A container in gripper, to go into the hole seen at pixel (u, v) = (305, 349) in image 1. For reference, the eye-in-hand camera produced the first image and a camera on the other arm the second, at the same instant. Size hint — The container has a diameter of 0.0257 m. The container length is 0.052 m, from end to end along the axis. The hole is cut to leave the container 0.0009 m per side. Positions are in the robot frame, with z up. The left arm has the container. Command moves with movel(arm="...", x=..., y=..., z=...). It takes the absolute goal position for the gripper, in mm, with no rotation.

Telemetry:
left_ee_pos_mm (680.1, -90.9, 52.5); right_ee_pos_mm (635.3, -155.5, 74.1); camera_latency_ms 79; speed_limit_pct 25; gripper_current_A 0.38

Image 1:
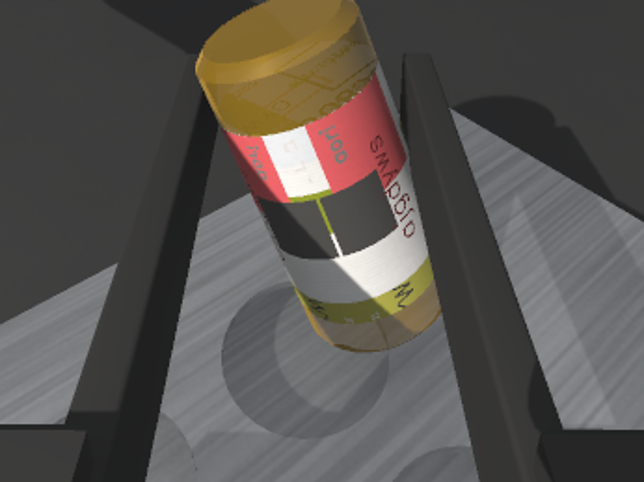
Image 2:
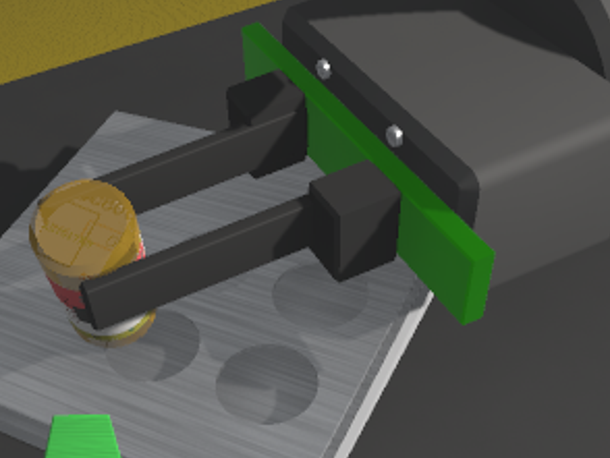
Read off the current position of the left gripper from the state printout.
(680.1, -90.9, 52.5)
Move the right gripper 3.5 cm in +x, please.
movel(arm="right", x=670.3, y=-155.5, z=74.1)
